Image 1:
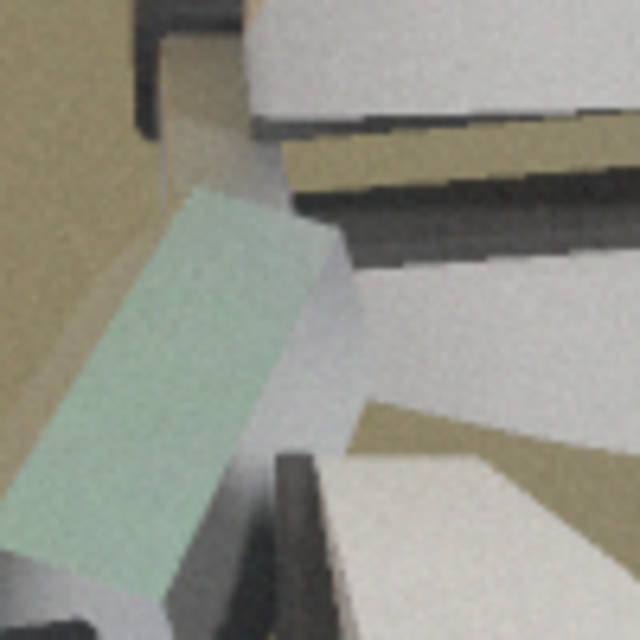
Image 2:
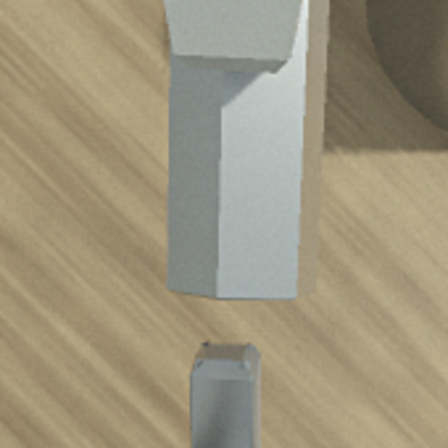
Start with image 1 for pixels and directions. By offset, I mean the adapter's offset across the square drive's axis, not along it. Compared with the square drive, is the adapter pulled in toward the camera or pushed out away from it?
Pulled in
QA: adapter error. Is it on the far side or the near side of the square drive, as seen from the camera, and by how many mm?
Near side, 1.6 mm
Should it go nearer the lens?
No
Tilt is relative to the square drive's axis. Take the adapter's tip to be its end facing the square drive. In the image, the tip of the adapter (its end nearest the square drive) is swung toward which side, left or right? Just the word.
right
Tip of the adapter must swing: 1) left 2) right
1
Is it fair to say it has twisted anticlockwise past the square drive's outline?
Yes
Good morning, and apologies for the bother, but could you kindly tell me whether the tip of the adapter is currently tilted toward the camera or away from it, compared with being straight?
Away
